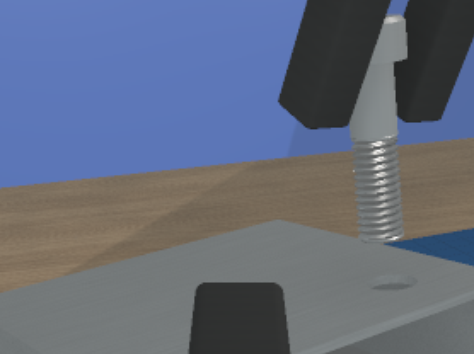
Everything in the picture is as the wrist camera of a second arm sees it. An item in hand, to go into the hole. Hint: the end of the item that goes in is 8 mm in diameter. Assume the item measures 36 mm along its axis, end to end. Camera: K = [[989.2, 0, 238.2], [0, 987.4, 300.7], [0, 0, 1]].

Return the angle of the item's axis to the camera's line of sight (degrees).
75°
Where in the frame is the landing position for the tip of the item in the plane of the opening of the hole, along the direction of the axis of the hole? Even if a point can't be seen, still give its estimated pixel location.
[383, 273]
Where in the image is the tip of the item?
[381, 237]
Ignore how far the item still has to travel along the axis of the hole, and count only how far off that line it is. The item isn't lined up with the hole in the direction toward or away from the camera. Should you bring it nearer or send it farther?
Nearer
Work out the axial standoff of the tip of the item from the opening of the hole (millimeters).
6.5 mm
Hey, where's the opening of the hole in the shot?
[391, 282]
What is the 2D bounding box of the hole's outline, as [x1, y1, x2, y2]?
[366, 274, 417, 290]
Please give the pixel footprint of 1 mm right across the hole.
6.0
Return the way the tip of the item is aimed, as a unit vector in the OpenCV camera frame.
[0.11, 0.94, 0.31]
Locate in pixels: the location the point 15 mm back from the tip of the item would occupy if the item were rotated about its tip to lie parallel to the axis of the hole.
[376, 150]
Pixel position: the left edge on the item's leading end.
[358, 239]
